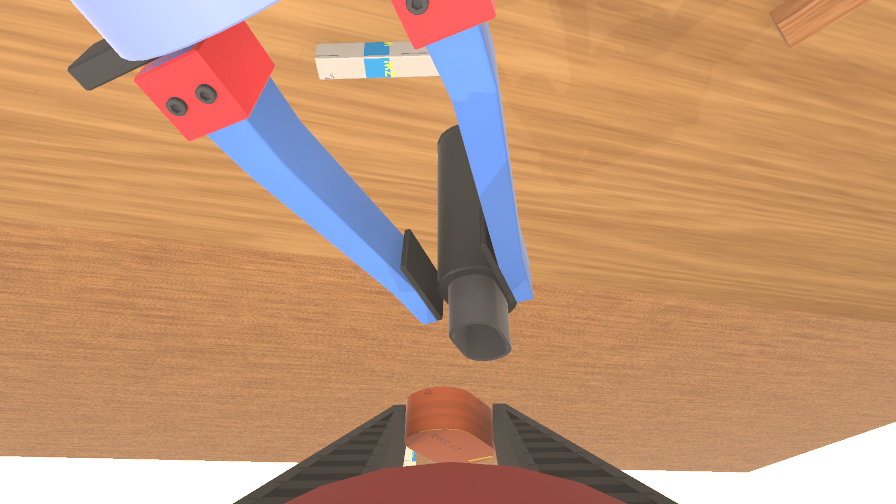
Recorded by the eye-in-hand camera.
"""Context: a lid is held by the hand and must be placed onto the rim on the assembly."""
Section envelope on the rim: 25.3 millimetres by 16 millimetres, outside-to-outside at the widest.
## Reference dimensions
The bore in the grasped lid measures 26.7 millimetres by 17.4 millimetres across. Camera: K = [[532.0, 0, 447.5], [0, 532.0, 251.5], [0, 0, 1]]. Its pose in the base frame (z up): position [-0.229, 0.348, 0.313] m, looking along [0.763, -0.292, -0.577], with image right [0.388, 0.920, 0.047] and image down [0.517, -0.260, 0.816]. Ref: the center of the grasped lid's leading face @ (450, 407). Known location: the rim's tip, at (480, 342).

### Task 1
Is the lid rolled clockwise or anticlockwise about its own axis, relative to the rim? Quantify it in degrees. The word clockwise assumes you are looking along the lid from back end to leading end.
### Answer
7° anticlockwise

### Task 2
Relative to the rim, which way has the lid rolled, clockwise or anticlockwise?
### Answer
Anticlockwise

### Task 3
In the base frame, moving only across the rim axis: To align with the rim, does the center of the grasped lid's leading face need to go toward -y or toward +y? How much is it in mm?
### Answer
11 mm +y

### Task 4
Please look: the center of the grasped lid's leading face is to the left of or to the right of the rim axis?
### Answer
Left

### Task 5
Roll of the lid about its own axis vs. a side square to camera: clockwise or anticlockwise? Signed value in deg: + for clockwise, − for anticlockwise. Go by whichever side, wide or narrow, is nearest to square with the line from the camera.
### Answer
-30

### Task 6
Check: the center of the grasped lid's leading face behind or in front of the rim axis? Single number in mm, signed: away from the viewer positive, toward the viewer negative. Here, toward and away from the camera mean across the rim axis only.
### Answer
3

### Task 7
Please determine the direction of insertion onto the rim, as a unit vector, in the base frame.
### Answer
[0.08, 0.01, -1.00]

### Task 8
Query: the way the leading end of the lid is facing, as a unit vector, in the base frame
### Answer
[0.08, 0.01, -1.00]

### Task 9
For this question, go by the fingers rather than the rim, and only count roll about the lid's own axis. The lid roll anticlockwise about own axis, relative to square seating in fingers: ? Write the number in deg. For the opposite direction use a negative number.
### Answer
30
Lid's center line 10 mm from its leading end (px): (450, 440)
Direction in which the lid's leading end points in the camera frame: [-0.01, -0.78, 0.63]

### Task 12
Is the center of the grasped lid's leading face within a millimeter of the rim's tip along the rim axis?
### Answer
No
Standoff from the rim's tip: 19 mm
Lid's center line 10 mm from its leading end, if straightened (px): (450, 440)
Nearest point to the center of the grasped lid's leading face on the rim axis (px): (484, 401)
